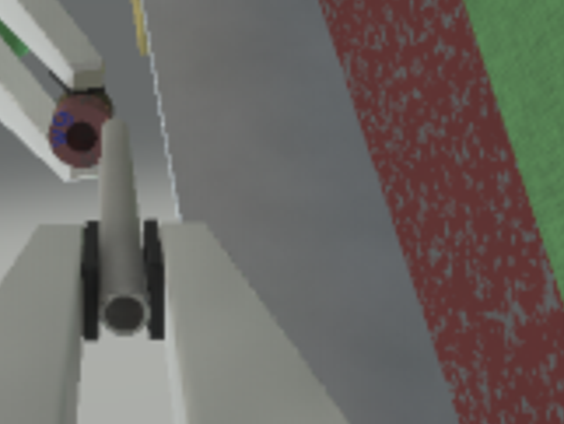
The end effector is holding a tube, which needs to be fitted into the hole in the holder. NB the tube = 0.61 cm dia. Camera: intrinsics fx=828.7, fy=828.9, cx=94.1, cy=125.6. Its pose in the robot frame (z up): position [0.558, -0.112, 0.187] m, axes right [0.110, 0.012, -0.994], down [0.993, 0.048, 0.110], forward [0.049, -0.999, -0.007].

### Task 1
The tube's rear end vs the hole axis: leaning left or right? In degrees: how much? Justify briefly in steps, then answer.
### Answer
Leading end at (114, 131)
50 mm back along its center line: (118, 205)
If it were straight, that would be at (114, 215)
The difference has a component of 3.4 px right
At about 6.11 px/mm, that's 3.4 / 6.11 = 0.6 mm
Its rear end leans asin(0.6 / 50) = 1° that way, so its leading end points left
So: right, 1°
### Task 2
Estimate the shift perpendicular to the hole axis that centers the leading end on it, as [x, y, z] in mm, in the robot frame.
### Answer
[7.0, -2.2, 9.2]
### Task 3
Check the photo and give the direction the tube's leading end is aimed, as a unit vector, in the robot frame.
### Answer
[-0.18, -0.98, -0.04]
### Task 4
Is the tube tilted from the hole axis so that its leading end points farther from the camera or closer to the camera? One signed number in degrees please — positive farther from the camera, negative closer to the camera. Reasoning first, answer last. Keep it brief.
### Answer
If it were straight, the tube would be seen about 16° from end-on
It's seen about 14° from end-on
Its rear end leans 16 - 14 = 2° closer to the camera, so its leading end points farther from the camera
So: 2
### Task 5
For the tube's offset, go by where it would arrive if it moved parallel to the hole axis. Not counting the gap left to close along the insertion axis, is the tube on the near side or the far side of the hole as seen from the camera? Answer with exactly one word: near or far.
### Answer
near
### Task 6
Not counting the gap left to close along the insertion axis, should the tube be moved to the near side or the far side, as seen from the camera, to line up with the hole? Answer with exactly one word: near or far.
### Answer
far
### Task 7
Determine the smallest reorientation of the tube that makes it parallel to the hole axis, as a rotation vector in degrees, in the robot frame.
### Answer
[1, 0, -2]
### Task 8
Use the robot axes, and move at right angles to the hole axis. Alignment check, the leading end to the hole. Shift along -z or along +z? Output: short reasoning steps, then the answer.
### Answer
Move right ≈ -7.8 mm, along [0.19, 0.02, -0.98]
Move farther from the camera ≈ 8.9 mm, along [0.96, -0.23, 0.18]
z: -7.8 × -0.98 + 8.9 × 0.18 = 9.2 mm
So: +z
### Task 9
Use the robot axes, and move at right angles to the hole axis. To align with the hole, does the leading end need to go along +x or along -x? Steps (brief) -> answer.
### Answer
Move right ≈ -7.8 mm, along [0.19, 0.02, -0.98]
Move farther from the camera ≈ 8.9 mm, along [0.96, -0.23, 0.18]
x: -7.8 × 0.19 + 8.9 × 0.96 = 7.1 mm
So: +x
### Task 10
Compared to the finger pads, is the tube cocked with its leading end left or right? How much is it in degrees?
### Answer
left, 1°
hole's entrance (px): (81, 137)
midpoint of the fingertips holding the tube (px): (122, 253)
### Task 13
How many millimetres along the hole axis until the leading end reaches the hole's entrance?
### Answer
Can't tell exactly at this size: about 10 to 32 mm. A closer look would help.
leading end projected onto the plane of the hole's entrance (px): (114, 105)
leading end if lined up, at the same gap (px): (77, 166)
